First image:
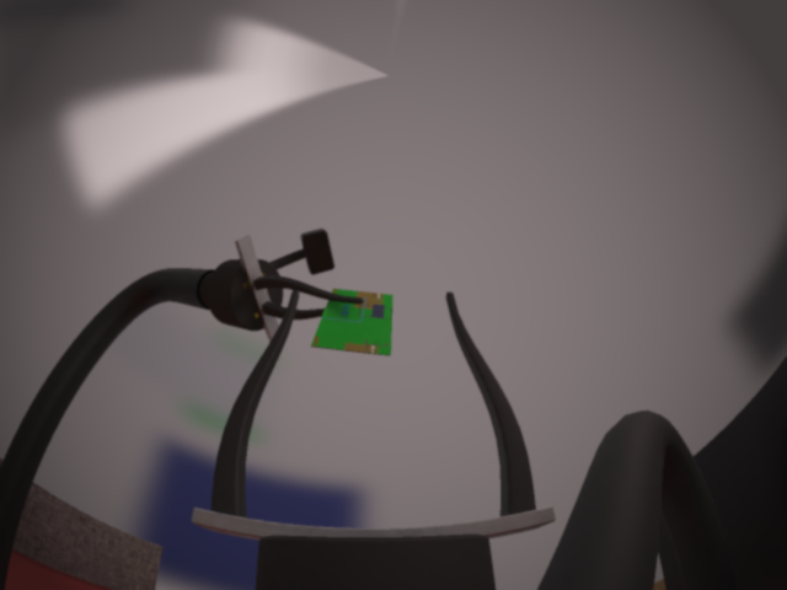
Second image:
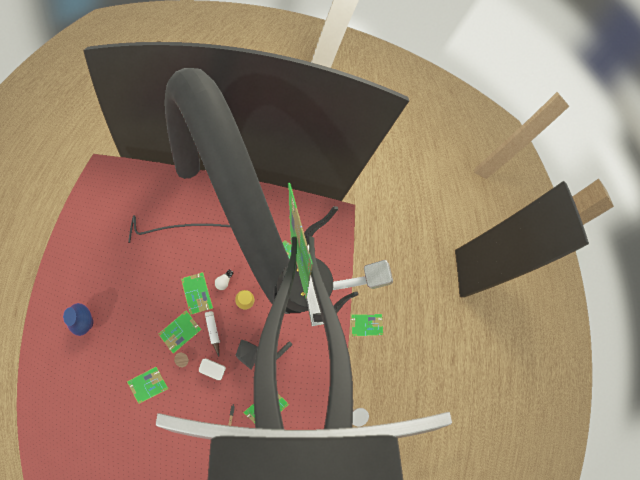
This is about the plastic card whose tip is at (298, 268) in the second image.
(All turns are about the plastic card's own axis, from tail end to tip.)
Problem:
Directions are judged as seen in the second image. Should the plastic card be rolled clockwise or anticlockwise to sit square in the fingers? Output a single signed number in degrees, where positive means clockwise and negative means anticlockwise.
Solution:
+15
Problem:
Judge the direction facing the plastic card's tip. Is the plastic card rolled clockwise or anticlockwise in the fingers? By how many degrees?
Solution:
clockwise, 15 degrees
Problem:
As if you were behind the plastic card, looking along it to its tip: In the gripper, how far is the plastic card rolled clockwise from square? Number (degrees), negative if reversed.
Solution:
-15
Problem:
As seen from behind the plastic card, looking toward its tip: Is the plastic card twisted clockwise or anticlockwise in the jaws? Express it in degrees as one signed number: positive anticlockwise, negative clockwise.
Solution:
+15
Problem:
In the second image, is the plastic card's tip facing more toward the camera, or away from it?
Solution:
away
